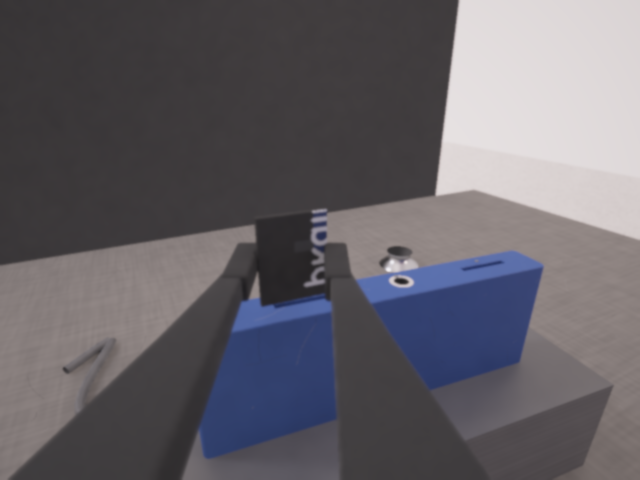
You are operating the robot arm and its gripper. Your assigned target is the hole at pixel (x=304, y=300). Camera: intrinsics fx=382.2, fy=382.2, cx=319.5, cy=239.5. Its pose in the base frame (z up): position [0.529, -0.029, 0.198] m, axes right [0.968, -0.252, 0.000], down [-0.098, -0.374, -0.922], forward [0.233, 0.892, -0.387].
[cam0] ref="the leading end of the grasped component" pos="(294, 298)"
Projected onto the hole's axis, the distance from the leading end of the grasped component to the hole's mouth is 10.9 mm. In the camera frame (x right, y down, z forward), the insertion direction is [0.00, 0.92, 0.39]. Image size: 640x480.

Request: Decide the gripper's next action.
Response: Move the grasped component 4 mm right and 16 mm to the far side. Then guide it straight in.
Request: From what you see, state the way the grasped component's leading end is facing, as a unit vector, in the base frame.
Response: [0.00, 0.00, -1.00]
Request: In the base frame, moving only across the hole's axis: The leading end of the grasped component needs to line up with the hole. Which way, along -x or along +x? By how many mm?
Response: +x, 7 mm
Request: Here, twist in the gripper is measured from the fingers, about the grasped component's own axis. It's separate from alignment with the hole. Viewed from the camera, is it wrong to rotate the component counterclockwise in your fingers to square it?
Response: Yes
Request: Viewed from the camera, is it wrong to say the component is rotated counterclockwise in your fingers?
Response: No
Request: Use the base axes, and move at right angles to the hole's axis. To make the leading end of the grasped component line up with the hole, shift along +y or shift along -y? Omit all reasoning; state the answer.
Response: +y
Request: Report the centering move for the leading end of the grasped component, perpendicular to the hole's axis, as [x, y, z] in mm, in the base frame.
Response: [6.8, 15.4, 0.0]
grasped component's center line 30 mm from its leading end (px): (291, 218)
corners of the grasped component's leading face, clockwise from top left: (260, 304), (324, 291), (326, 293), (261, 307)
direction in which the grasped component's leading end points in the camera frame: [0.00, 0.92, 0.39]
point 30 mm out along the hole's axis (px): (302, 231)
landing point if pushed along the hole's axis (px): (294, 324)
